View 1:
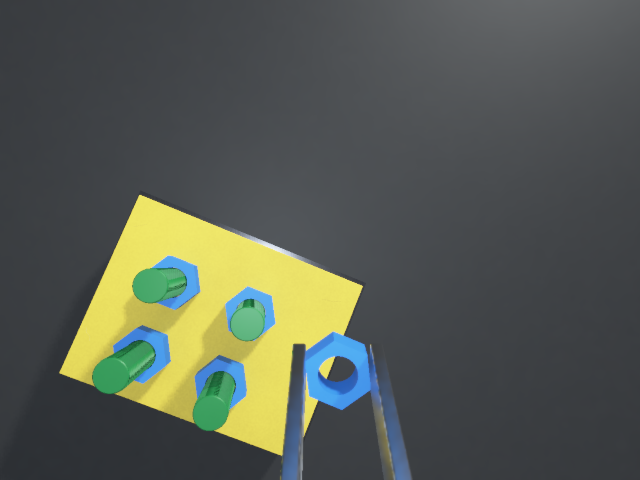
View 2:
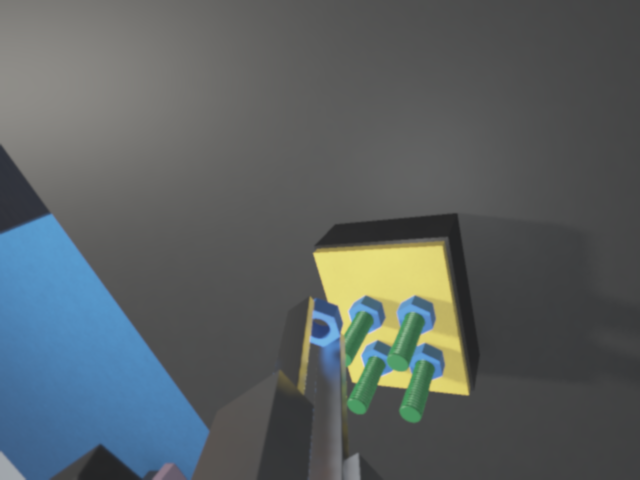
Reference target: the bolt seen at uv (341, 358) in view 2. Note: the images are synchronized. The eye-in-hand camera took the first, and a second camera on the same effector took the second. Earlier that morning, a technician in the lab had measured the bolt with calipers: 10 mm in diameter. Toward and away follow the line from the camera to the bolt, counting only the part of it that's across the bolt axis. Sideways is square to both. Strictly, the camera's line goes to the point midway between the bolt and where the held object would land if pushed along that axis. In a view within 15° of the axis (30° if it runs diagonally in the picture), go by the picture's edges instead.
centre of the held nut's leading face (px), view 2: (322, 315)
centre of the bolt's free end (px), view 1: (247, 324)
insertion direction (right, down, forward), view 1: [-0.11, 0.06, 0.99]
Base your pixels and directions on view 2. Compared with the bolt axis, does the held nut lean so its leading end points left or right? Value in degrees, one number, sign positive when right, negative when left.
-10.2
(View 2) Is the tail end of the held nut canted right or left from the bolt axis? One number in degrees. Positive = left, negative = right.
-10.2
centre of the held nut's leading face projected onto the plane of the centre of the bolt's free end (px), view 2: (327, 309)
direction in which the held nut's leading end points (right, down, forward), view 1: [0.00, -0.11, 0.99]
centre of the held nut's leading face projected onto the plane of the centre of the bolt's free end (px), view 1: (334, 360)
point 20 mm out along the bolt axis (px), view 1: (244, 333)
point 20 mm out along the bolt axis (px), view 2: (323, 391)
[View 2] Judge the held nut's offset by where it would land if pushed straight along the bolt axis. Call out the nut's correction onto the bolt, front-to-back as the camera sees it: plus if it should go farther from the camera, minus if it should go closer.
+21 mm
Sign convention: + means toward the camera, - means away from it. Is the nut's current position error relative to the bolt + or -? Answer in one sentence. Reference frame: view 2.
The error is +.
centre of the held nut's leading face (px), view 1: (336, 363)
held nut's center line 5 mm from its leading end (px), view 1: (337, 370)
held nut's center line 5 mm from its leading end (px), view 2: (319, 323)
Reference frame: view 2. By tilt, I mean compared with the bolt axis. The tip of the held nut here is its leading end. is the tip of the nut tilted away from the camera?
yes
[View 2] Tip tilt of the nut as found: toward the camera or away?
As found, the tip is tilted 5.5° away from the camera.
